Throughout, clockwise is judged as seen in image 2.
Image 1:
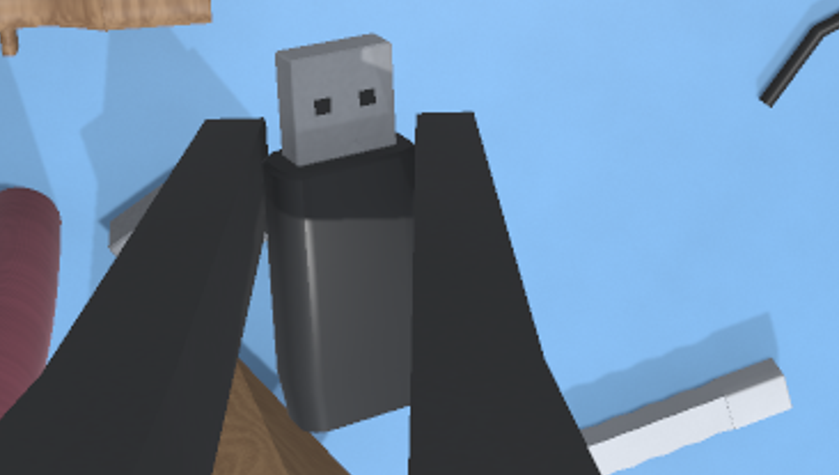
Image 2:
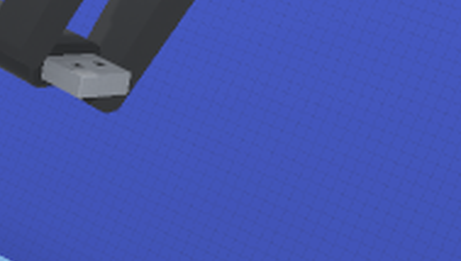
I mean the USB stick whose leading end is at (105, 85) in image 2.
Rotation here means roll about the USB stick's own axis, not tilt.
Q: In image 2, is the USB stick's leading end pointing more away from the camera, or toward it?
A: Toward

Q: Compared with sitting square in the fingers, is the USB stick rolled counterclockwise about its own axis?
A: Yes
